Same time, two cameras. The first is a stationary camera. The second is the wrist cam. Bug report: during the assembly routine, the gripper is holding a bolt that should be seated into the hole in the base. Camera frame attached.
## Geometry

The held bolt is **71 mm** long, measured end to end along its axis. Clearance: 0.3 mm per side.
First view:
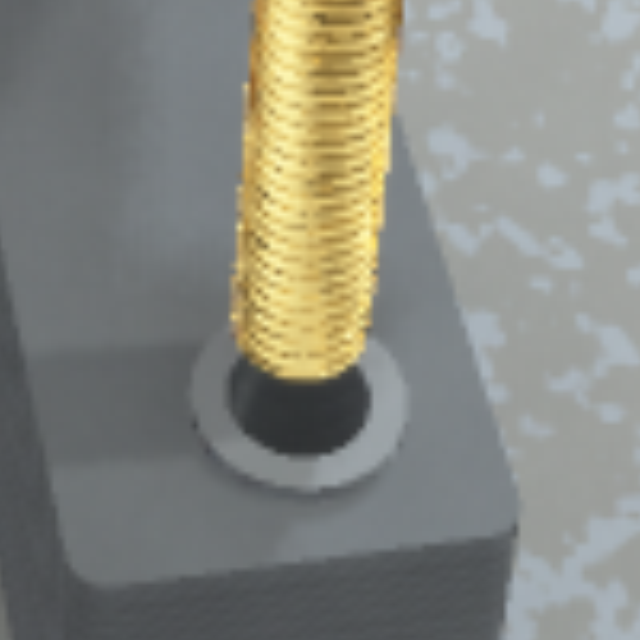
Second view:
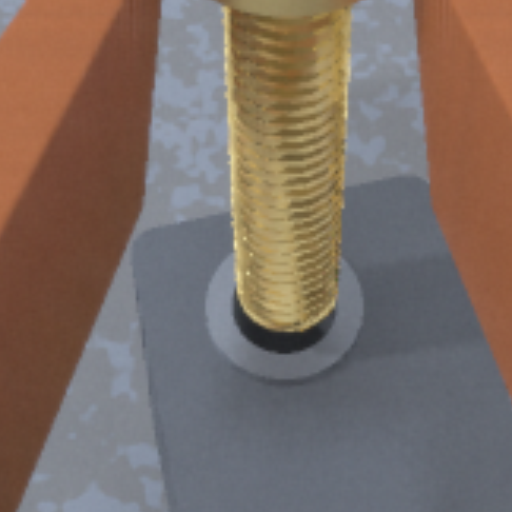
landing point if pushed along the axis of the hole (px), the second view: [287, 317]
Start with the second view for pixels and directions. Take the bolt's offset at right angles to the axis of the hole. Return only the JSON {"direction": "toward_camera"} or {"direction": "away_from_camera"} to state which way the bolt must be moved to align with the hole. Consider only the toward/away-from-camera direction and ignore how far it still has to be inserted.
{"direction": "away_from_camera"}
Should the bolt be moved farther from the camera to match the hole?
Yes
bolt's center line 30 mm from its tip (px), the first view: [320, 94]
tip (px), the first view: [299, 328]
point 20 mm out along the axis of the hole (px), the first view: [312, 246]
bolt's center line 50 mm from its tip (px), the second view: [287, 6]
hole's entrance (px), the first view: [298, 396]
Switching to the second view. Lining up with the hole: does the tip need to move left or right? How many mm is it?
0 mm
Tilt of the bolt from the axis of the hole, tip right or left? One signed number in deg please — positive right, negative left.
0
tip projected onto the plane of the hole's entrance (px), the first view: [294, 379]
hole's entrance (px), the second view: [284, 304]
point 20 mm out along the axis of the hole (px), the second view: [284, 211]
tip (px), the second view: [287, 287]
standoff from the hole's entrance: 7 mm
